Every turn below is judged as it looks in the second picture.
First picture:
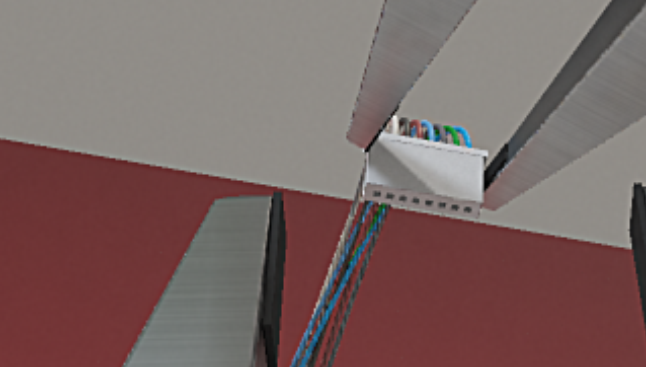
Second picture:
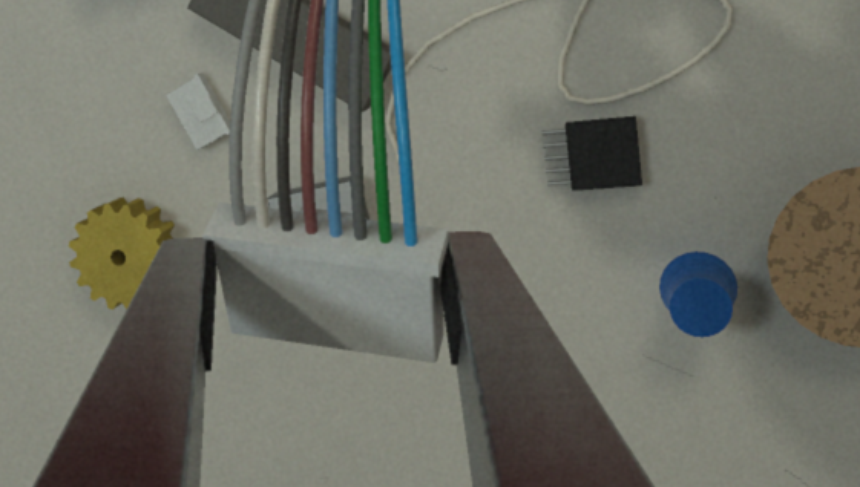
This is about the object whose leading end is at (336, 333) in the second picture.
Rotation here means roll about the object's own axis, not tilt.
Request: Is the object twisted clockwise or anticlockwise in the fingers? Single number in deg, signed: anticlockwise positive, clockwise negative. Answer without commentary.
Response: -17
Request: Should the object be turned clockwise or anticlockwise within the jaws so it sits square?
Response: Anticlockwise
